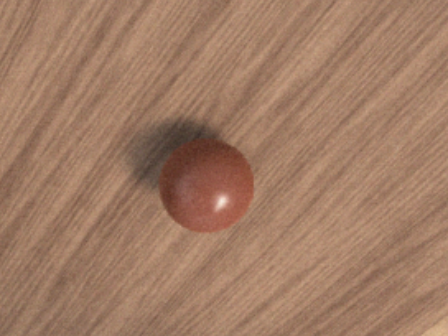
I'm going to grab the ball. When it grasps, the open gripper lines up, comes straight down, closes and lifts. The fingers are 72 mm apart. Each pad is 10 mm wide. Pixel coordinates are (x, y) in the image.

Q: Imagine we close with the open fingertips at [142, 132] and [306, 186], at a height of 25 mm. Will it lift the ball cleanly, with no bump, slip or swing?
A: No.
